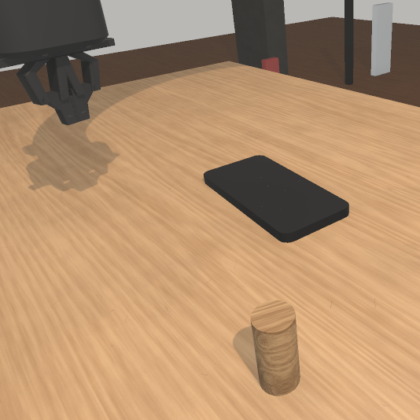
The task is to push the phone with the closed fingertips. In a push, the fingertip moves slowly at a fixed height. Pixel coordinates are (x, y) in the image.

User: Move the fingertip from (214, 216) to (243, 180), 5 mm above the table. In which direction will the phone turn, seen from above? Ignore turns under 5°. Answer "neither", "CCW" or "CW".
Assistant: CW

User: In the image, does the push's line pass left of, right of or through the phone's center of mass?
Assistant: Left of it

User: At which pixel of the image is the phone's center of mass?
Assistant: (271, 192)

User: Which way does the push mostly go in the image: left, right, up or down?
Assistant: up
